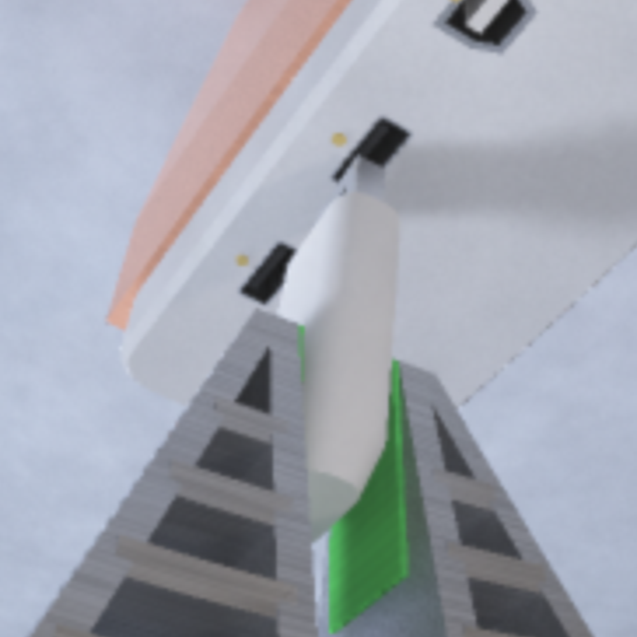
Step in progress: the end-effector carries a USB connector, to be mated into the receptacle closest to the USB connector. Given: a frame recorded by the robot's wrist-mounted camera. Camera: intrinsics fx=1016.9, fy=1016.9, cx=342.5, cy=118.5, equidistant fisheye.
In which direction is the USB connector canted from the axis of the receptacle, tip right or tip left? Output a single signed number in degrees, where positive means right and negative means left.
+3
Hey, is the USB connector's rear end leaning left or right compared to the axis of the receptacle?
left
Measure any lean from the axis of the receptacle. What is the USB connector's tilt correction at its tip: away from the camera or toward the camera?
The tip needs 2° toward the camera.
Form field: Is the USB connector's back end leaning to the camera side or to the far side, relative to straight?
The back end leans 2° to the camera side.
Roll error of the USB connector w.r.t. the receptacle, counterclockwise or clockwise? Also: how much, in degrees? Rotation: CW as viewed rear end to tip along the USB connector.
4° counterclockwise
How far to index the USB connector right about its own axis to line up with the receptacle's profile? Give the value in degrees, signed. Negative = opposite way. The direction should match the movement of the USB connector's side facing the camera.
+4
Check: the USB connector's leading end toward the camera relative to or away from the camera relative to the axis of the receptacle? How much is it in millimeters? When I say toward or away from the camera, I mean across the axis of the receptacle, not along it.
4.2 mm away
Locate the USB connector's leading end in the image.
(350, 192)
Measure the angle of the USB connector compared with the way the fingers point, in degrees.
6
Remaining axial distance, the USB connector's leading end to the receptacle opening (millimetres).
2.9 mm
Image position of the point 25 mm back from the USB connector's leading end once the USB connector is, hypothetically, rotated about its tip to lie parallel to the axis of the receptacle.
(345, 321)
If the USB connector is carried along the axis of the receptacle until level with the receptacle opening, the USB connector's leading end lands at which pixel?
(351, 180)
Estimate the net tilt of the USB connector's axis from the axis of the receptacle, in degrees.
4
